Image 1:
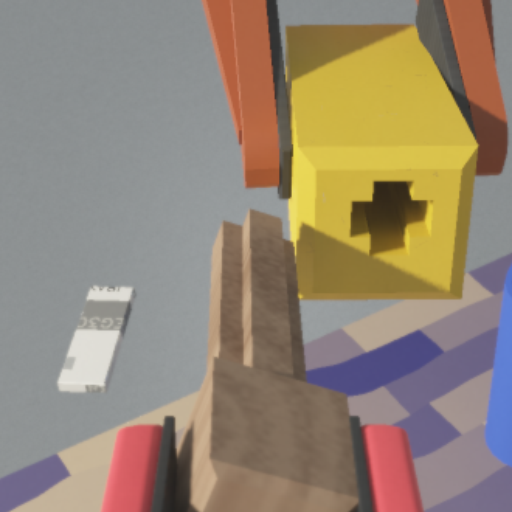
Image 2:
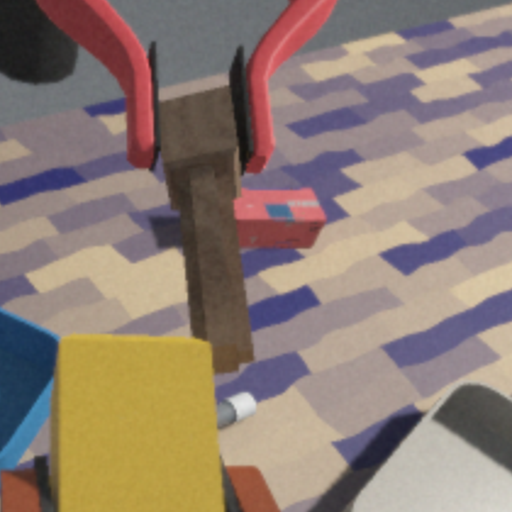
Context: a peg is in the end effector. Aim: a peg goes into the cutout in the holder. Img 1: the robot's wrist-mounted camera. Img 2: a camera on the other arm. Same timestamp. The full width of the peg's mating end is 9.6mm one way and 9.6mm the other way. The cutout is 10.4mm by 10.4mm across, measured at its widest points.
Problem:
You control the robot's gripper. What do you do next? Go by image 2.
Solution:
Tilt the peg's back end 2° towards the camera, pivoting on its tip. Roll it 20° counterclockwise, as seen from its back end. Move the peg 16.5 mm left and 7.2 mm towards the camera. Then guide it straight in.

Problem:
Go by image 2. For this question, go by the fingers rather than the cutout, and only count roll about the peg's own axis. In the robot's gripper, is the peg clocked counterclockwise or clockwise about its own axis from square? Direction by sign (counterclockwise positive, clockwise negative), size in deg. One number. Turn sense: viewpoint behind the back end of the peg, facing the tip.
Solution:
-20
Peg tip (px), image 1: (253, 245)
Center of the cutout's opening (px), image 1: (391, 218)
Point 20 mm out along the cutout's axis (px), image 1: (411, 291)
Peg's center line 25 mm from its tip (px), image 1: (255, 352)
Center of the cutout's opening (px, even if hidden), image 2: (121, 355)
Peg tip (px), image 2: (224, 360)
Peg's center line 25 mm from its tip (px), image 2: (210, 238)
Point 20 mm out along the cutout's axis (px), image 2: (117, 251)
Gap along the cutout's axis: 1.3 mm
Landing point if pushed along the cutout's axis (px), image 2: (224, 367)
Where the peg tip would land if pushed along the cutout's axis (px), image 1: (253, 240)

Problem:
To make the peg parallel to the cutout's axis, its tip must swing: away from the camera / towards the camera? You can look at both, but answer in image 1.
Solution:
Away

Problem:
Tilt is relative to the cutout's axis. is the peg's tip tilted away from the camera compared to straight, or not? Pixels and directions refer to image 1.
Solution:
no
